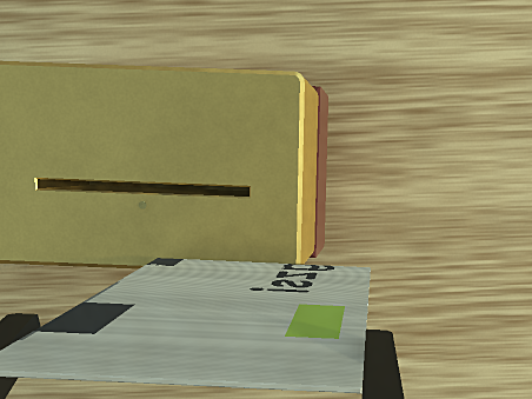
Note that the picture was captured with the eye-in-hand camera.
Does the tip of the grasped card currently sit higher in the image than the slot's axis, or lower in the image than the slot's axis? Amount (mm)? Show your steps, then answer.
Tip at [264, 264], slot at [142, 188]
Gap along the axis ≈ 7.1 mm
Pushed straight in, it lands at [268, 260]
Its miss has a component of 72.4 px toward the bottom of the picture
Scale that way ≈ 3.83 px/mm
Offset = 72.4 / 3.83 = 18.9 mm
Answer: 18.9 mm lower

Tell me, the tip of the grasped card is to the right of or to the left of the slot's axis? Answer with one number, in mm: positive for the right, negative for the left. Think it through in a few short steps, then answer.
Tip at [264, 264], slot at [142, 188]
Gap along the axis ≈ 7.1 mm
Pushed straight in, it lands at [268, 260]
Its miss has a component of 123.1 px to the right
Scale that way ≈ 3.81 px/mm
Offset = 123.1 / 3.81 = 32.3 mm
Answer: 32.3

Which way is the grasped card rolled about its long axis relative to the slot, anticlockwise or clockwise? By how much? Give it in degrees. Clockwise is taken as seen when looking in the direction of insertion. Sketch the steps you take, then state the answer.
Across its tip, its midline runs from [163, 259] to [365, 268]
Matched to the slot, that would run from [163, 260] to [365, 268]
So it's rolled about 0°
Answer: 0 deg

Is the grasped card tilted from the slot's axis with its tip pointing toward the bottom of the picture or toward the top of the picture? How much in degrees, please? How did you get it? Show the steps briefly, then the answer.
Tip at [264, 264]
50 mm back along its center line: [221, 314]
If it were straight, that would be at [220, 301]
The difference has a component of 13.1 px toward the bottom of the picture
At about 5.3 px/mm, that's 13.1 / 5.3 = 2.5 mm
Its tail end leans asin(2.5 / 50) = 3° that way, so its tip points toward the top of the picture
Answer: 3 deg up

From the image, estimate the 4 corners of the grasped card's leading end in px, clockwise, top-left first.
[163, 258], [365, 267], [365, 270], [163, 261]

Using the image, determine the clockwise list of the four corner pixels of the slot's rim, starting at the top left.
[36, 179], [249, 187], [249, 196], [36, 188]

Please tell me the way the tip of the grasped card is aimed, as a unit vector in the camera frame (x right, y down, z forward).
[0.02, -0.21, 0.98]

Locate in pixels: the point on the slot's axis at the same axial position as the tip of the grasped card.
[133, 188]
